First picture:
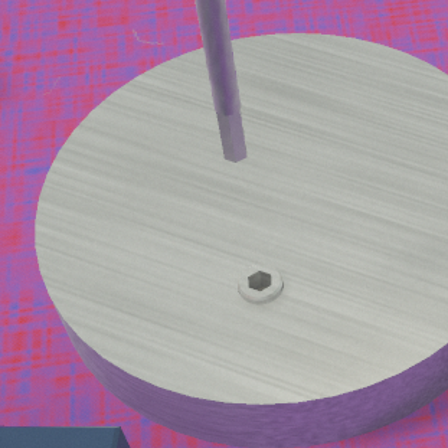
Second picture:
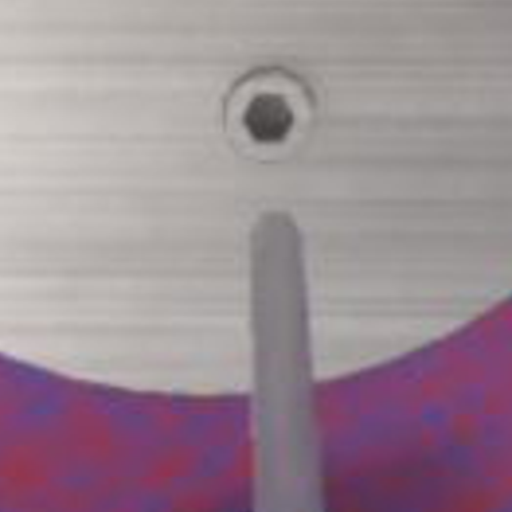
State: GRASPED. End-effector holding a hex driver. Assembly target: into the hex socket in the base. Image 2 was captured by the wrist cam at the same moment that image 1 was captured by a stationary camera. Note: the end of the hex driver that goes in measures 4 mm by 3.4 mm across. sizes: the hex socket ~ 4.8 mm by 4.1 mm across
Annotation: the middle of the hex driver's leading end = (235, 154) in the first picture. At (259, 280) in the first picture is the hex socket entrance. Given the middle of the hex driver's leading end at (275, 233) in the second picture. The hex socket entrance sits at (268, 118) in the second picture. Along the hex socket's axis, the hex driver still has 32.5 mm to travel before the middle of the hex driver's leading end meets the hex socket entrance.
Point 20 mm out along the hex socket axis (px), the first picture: (243, 206)
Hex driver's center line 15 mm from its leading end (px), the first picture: (223, 80)
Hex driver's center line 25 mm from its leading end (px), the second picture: (280, 333)
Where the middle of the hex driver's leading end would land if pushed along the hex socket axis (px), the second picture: (276, 118)
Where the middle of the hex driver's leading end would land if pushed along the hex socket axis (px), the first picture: (263, 281)

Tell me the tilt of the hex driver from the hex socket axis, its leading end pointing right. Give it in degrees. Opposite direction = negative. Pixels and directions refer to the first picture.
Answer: -2

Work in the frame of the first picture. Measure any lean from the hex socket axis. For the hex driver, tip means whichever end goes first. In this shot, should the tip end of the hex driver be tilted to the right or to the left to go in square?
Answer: It should be tilted to the right.

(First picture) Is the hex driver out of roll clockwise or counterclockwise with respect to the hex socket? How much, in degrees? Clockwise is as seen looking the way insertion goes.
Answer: 0 deg

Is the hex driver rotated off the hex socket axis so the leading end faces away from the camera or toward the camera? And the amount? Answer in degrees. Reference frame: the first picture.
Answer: Toward, 1 deg

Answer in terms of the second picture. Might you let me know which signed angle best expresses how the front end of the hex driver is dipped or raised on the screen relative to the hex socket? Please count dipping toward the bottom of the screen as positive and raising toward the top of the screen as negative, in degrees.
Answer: +2°

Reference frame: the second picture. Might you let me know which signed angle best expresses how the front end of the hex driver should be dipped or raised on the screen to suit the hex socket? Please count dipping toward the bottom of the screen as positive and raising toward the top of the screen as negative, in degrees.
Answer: -2°

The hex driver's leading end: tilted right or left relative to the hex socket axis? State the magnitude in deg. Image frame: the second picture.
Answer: Left, 1 deg

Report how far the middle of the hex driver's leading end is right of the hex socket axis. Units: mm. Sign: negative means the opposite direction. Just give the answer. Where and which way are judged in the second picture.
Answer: 0.7

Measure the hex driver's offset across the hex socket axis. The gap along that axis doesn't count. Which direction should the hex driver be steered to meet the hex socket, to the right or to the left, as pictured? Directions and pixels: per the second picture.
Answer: It should be steered to the left.
